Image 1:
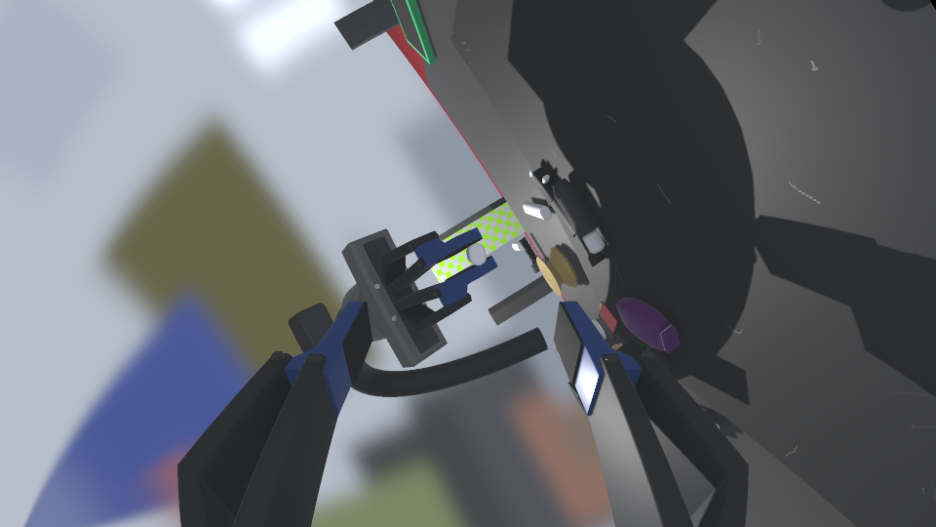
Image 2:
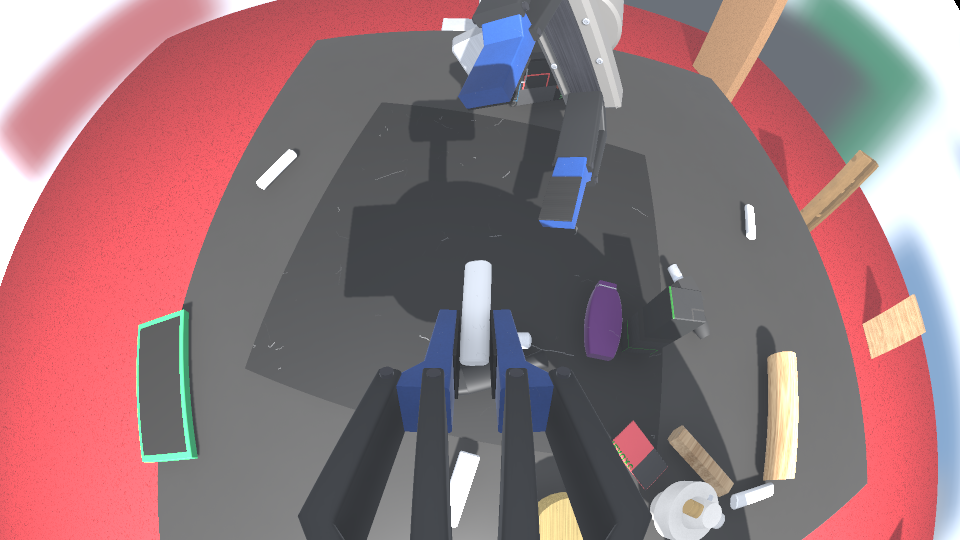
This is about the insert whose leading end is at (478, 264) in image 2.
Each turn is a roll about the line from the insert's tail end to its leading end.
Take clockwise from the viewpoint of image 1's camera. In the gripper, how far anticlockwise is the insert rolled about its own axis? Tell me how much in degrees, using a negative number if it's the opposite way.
-17

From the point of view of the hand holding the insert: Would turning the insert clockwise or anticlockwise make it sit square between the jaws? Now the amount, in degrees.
17 degrees clockwise
